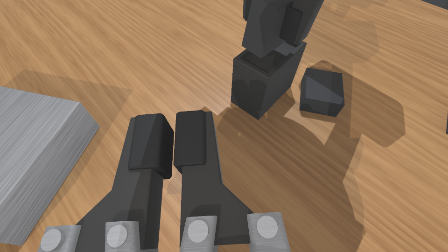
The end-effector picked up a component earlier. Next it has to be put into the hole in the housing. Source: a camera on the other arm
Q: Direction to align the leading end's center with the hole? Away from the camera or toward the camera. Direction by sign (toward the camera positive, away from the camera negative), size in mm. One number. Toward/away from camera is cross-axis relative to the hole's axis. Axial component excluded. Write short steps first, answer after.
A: Leading end at (267, 42), hole at (271, 50)
Gap along the axis ≈ 8.5 mm
Pushed straight in, it lands at (264, 54)
Its miss has a component of 5.1 px toward the camera
Scale that way ≈ 1.01 px/mm
Offset = 5.1 / 1.01 = 5.0 mm
Answer: -5.0
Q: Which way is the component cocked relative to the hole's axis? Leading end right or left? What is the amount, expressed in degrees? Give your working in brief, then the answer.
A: Leading end at (267, 42)
20 mm back along its center line: (278, 7)
If it were straight, that would be at (274, 8)
The difference has a component of 4.4 px right
At about 1.96 px/mm, that's 4.4 / 1.96 = 2.2 mm
Its upper end leans asin(2.2 / 20) = 6° that way, so its leading end points left
Answer: 6° left
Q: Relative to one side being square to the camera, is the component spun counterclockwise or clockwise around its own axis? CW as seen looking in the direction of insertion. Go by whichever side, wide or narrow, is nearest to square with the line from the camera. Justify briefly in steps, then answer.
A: Across its leading end, its midline runs from (258, 36) to (276, 48)
Square to the camera, that would run from (256, 38) to (278, 45)
So it's rolled about 25° clockwise
Answer: Clockwise
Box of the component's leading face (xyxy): [241, 27, 291, 58]
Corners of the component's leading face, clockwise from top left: (241, 46), (272, 27), (291, 38), (260, 58)
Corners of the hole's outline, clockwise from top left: (239, 57), (275, 30), (301, 42), (267, 73)
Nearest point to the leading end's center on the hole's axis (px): (274, 38)
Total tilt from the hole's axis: 7°
